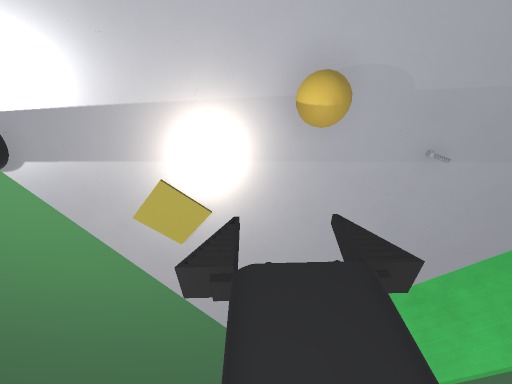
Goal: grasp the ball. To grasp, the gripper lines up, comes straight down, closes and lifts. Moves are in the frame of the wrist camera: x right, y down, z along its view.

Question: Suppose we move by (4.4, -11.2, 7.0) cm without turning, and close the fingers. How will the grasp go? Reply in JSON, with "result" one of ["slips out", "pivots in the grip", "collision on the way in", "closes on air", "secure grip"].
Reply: {"result": "secure grip"}

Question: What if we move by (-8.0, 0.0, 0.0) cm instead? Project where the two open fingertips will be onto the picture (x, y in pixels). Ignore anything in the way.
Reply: (135, 221) and (227, 218)

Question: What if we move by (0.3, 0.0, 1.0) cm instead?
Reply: (243, 219) and (331, 217)
